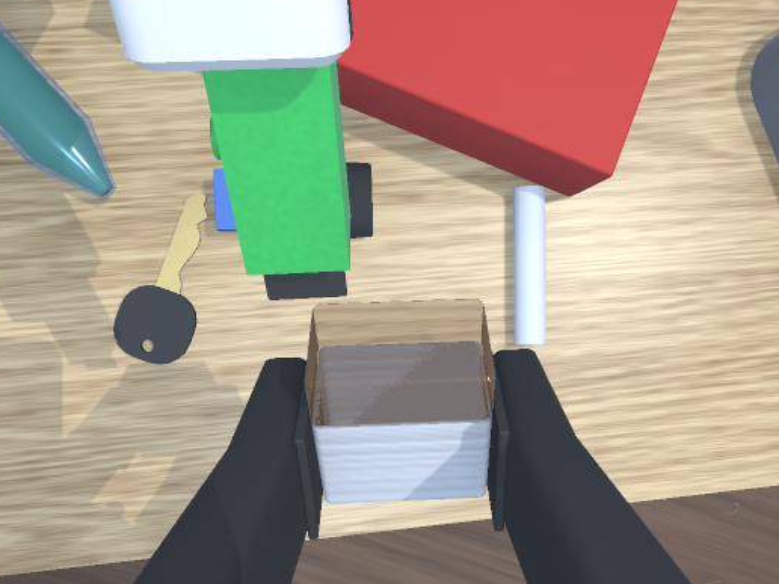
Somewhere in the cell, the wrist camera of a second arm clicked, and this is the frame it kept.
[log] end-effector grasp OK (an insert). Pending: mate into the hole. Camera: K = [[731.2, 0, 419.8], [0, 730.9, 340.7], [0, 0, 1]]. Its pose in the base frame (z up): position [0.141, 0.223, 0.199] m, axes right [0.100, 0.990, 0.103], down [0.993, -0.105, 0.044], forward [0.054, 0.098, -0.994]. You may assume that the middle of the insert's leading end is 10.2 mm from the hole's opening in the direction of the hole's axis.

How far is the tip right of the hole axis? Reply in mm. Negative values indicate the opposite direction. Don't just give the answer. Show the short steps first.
Tip at (308, 292), hole at (398, 338)
Gap along the axis ≈ 10.2 mm
Pushed straight in, it lands at (318, 357)
Its miss has a component of 81.9 px left
Scale that way ≈ 8.12 px/mm
Offset = 81.9 / 8.12 = 10.1 mm
=> -10.1

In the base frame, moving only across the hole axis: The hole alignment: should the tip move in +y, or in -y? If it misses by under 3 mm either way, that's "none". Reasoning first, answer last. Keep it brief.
Move right ≈ 10.1 mm, along [0.01, 1.00, 0.02]
Move away from the camera ≈ 2.2 mm, along [-0.64, 0.02, -0.77]
y: 10.1 × 1.0 + 2.2 × 0.02 = 10.1 mm
=> +y

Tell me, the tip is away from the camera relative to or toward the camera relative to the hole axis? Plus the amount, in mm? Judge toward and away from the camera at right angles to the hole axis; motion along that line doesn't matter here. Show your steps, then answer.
Tip at (308, 292), hole at (398, 338)
Gap along the axis ≈ 10.2 mm
Pushed straight in, it lands at (318, 357)
Its miss has a component of 11.8 px toward the camera
Scale that way ≈ 5.48 px/mm
Offset = 11.8 / 5.48 = 2.2 mm
=> toward, 2.2 mm

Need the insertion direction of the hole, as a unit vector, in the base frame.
[0.77, 0.00, -0.64]

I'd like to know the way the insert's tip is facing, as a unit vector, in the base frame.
[0.77, 0.00, -0.64]

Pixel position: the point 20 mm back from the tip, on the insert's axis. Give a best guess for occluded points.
(283, 126)

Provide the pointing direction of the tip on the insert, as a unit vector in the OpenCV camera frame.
[0.02, 0.74, 0.67]

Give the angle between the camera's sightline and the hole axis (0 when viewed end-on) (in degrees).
48°
